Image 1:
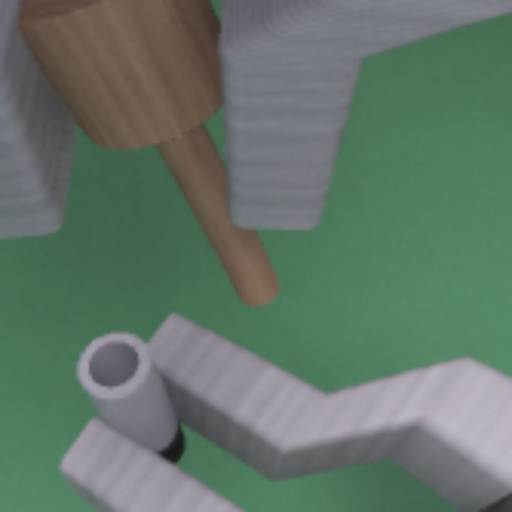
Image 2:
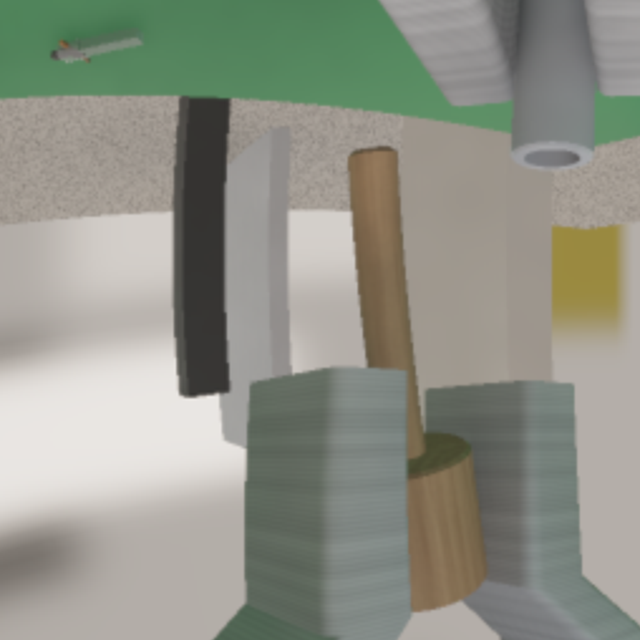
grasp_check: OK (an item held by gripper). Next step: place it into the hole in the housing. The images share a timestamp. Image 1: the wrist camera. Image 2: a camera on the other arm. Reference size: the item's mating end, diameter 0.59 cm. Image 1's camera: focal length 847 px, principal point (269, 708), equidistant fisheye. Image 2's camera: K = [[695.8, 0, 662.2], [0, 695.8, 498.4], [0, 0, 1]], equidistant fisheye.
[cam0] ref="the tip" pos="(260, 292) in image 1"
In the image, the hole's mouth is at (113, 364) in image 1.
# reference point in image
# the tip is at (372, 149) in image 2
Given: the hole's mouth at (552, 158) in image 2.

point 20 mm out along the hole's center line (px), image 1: (76, 293)
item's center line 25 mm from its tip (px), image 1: (199, 171)
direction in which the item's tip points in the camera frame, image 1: [0.27, 0.16, 0.95]
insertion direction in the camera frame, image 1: [0.05, 0.05, 1.00]
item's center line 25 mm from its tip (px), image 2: (389, 356)
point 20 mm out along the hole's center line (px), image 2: (549, 312)
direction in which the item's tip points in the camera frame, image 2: [-0.02, -0.92, -0.40]
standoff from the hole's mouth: 0.7 mm
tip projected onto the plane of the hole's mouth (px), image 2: (372, 143)
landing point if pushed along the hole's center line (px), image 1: (260, 294)

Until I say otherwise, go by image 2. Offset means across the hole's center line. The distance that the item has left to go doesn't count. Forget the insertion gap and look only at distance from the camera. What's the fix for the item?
Move it away from the camera.

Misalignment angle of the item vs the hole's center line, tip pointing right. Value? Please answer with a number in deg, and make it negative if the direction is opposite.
-5

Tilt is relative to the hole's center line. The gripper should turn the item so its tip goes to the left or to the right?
So the tip goes to the right.

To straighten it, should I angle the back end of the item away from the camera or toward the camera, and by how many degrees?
Toward the camera, 14 degrees

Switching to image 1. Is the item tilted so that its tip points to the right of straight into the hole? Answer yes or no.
yes

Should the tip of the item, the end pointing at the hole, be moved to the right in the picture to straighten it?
No

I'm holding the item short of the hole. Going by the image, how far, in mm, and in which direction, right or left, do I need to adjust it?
22.2 mm, left

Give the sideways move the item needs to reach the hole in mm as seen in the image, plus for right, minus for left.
-22.2 mm
